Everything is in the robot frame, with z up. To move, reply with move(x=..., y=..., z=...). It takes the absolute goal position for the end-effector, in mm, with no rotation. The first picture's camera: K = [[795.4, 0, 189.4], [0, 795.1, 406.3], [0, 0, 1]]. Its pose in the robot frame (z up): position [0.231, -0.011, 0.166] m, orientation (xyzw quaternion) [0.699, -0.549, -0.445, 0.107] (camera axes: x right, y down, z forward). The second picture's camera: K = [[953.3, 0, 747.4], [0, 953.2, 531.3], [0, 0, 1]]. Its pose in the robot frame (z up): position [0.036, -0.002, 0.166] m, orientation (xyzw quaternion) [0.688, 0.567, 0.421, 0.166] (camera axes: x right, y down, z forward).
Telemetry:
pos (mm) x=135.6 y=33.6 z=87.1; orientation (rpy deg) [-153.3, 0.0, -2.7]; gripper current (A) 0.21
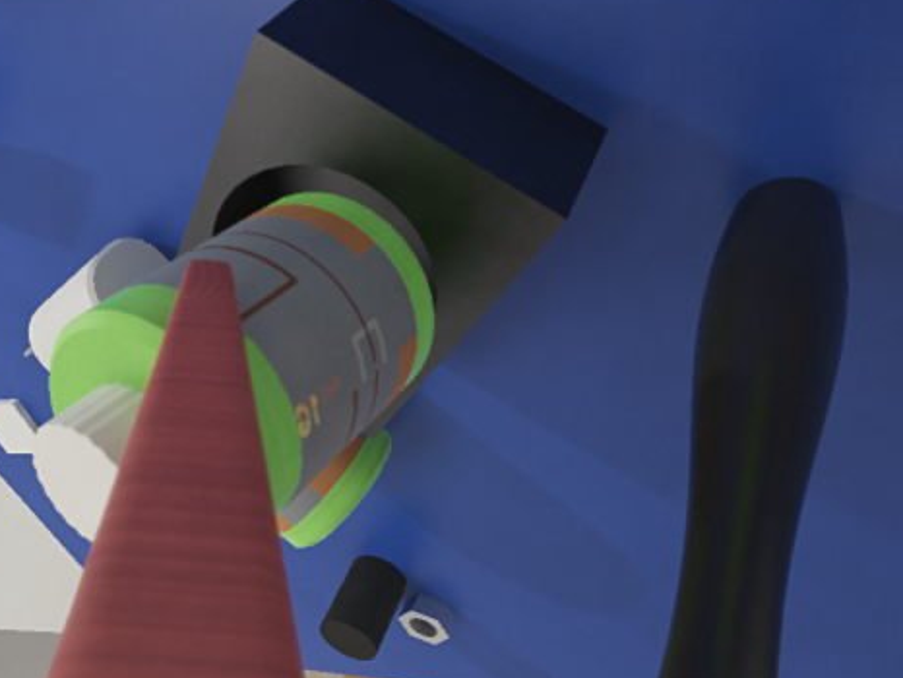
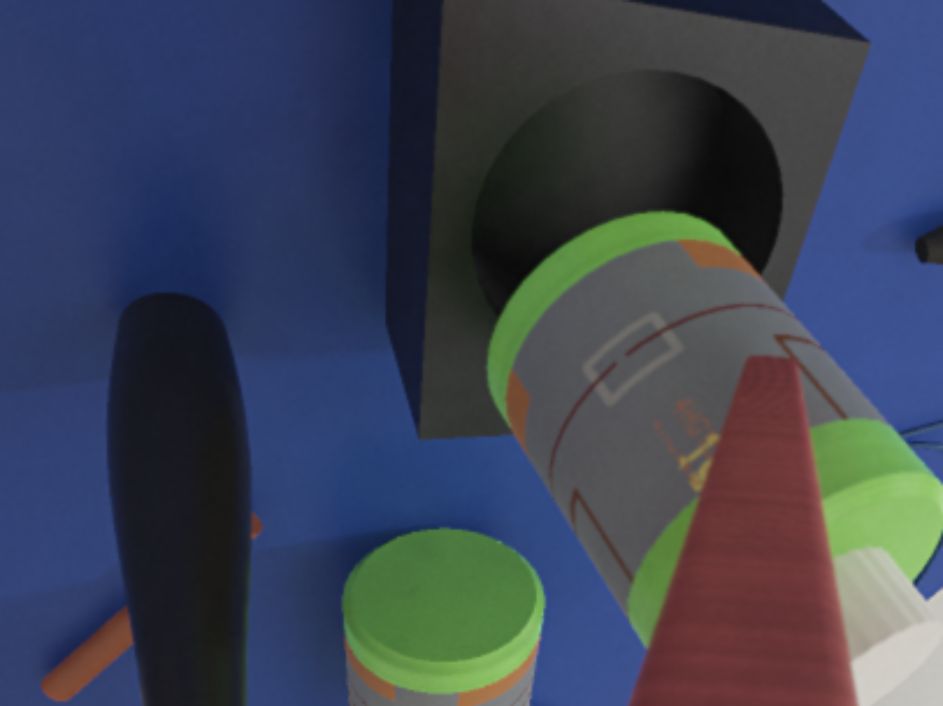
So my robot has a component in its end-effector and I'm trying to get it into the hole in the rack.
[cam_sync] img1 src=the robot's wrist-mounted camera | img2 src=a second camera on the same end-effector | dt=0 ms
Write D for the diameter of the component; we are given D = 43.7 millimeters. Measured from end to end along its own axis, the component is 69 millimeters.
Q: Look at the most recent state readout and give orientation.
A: [-153.3, 0.0, -2.7]
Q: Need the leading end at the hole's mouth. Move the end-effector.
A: move(x=128.8, y=41.9, z=74.5)
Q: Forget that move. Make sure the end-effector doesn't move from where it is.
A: move(x=135.6, y=33.6, z=87.1)
